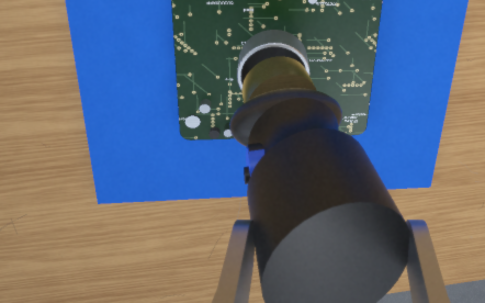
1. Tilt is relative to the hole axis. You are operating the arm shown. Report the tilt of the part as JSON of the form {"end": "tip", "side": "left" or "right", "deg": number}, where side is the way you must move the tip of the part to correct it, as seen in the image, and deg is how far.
{"end": "tip", "side": "right", "deg": 9}
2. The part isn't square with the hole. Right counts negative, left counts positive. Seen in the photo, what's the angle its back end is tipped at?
-9°
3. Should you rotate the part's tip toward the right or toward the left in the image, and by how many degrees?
Toward the right, 9°
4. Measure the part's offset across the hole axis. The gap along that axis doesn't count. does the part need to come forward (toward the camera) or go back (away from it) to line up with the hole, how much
back, 6.6 mm
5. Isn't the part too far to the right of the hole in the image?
Yes
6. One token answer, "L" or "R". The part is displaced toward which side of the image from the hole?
R
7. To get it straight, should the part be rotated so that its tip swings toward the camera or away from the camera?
Toward the camera
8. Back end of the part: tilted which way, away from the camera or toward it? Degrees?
Toward the camera, 3°
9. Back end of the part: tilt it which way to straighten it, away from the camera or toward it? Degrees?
Away from the camera, 3°
